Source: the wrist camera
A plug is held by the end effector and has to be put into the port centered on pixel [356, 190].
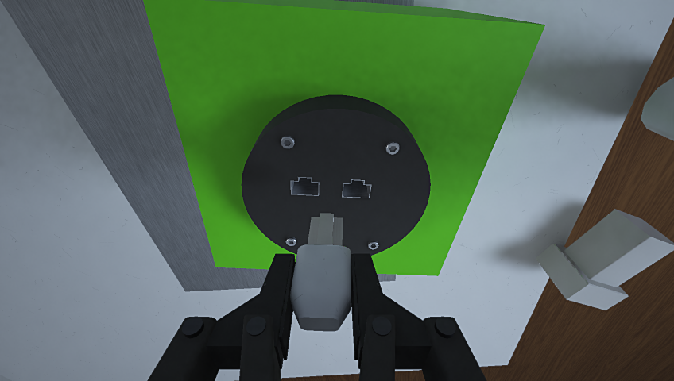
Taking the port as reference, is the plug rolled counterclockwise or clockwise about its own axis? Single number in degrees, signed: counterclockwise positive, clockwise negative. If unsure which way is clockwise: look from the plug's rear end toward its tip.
+3

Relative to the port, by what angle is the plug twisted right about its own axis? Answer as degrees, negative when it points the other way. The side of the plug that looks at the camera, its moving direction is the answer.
-3

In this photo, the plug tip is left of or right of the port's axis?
Left

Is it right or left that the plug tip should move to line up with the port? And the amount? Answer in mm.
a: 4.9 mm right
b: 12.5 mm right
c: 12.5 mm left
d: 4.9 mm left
b

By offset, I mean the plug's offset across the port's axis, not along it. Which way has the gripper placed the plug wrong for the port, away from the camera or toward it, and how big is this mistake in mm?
Toward the camera, 3.3 mm.

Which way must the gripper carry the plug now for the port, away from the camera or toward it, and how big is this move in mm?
Away from the camera, 3.3 mm.

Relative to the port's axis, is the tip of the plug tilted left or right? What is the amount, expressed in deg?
3 degrees right

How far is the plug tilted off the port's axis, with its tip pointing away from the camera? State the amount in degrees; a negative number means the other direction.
-5
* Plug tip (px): (327, 223)
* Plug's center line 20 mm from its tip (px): (323, 269)
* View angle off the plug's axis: 48 degrees

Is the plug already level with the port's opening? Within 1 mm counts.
No
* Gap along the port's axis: 24.3 mm
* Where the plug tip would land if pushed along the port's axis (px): (328, 186)
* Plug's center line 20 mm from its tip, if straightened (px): (326, 265)
